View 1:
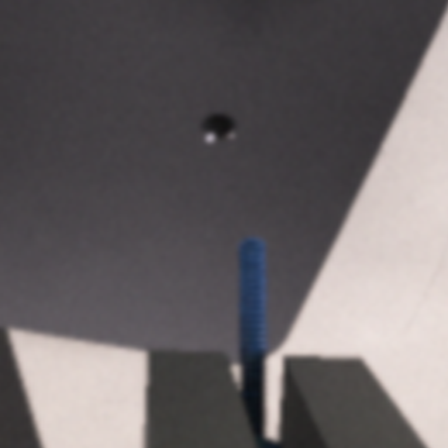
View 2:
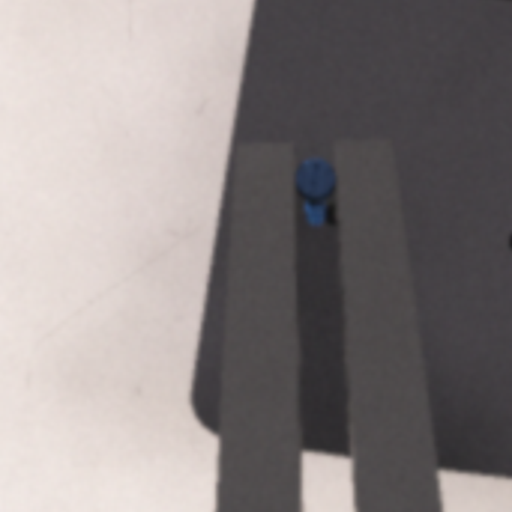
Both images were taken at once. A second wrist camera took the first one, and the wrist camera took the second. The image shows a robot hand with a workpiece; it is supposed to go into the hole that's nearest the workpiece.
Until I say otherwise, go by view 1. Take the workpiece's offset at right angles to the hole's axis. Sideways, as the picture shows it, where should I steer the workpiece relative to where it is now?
Further left

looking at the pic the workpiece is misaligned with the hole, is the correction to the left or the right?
to the left

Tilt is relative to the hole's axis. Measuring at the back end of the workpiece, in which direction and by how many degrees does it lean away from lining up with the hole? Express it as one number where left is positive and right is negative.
+2°

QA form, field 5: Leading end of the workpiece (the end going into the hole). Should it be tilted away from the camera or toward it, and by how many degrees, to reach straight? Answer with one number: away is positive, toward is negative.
10°

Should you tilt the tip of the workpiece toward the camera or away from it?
away
